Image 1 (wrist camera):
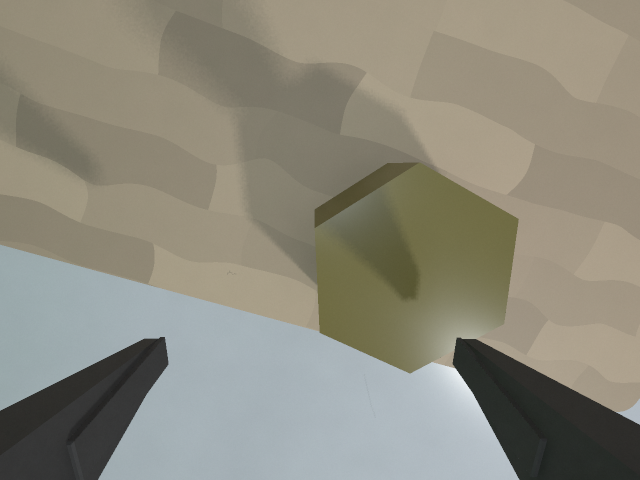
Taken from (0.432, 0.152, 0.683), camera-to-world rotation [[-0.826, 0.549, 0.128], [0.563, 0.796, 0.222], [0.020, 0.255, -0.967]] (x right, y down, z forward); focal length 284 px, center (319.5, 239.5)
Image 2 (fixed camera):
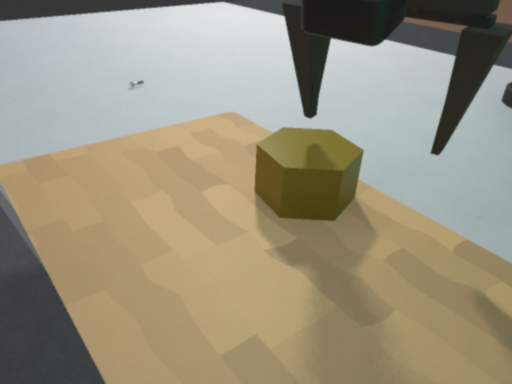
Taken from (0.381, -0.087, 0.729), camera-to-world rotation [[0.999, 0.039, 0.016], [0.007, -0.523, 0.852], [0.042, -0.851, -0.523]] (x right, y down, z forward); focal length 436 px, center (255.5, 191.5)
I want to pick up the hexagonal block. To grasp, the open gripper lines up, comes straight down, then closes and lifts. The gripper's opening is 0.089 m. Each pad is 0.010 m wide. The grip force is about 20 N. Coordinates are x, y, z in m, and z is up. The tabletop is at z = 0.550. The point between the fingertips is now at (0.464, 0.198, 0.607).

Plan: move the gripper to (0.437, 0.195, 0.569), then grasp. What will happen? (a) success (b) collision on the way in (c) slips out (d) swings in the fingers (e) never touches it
b
